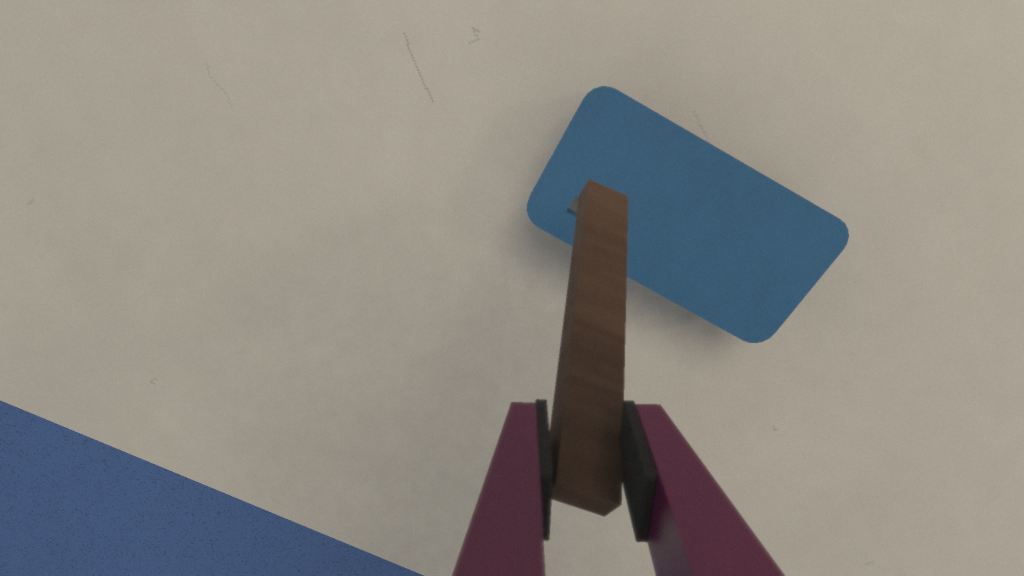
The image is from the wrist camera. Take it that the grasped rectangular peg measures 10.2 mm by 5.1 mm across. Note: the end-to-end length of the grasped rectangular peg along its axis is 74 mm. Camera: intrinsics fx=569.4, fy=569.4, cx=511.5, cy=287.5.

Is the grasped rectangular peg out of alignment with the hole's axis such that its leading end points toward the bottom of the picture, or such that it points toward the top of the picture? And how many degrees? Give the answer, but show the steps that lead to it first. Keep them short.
Leading end at (603, 195)
50 mm back along its center line: (591, 366)
If it were straight, that would be at (615, 263)
The difference has a component of 114.7 px toward the bottom of the picture
At about 5.63 px/mm, that's 114.7 / 5.63 = 20.4 mm
Its rear end leans asin(20.4 / 50) = 24° that way, so its leading end points toward the top of the picture
Answer: Up, 24 degrees
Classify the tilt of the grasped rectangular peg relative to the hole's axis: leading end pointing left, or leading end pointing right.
Right
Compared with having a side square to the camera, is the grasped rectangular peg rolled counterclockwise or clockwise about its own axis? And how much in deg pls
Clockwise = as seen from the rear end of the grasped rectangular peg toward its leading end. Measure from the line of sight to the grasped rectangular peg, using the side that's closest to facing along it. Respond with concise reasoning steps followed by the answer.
Across its leading end, its midline runs from (583, 187) to (623, 204)
Square to the camera, that would run from (581, 194) to (625, 196)
So it's rolled about 24° clockwise
Answer: Clockwise, 24 degrees
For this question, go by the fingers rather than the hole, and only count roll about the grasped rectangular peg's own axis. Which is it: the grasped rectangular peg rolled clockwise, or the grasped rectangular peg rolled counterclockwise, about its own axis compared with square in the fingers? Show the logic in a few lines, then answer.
Across its leading end, its midline runs from (583, 187) to (623, 204)
Square in the fingers, that would run from (581, 193) to (625, 198)
So it's rolled about 21° clockwise
Answer: Clockwise
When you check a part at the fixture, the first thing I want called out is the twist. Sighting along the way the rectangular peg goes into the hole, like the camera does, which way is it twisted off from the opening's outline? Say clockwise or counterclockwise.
counterclockwise
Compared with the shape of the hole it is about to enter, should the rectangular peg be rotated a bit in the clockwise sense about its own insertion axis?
Yes
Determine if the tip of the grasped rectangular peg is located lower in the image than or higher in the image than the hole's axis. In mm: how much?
Higher, 10.7 mm
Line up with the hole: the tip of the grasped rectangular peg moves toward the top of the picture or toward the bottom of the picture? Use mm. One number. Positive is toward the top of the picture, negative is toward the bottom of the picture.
-10.7
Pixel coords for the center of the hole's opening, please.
(586, 212)
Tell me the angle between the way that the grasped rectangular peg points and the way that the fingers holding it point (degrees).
23 degrees
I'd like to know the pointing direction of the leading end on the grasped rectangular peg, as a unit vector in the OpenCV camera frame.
[0.16, -0.70, 0.69]
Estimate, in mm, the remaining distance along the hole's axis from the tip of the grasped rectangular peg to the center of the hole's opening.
Unclear when looking along the axis: roughly 18 to 35 mm. A look from the side would settle it.
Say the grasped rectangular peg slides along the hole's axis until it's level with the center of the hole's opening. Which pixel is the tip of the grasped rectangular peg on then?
(599, 175)
